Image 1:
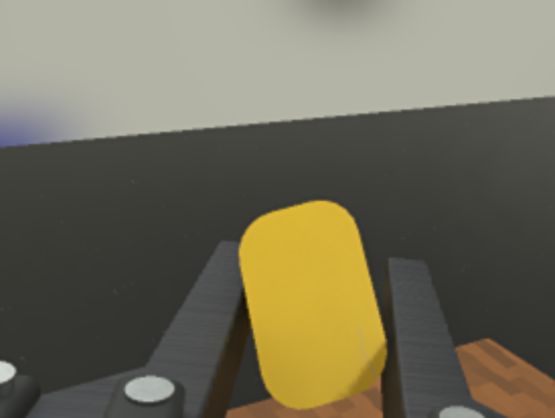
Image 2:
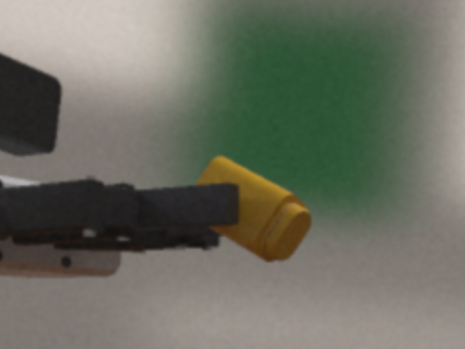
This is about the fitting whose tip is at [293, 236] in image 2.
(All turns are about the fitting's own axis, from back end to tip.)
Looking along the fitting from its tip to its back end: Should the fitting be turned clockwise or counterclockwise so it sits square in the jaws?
Counterclockwise
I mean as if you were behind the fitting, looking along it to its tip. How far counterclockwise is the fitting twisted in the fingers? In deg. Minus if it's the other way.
+20
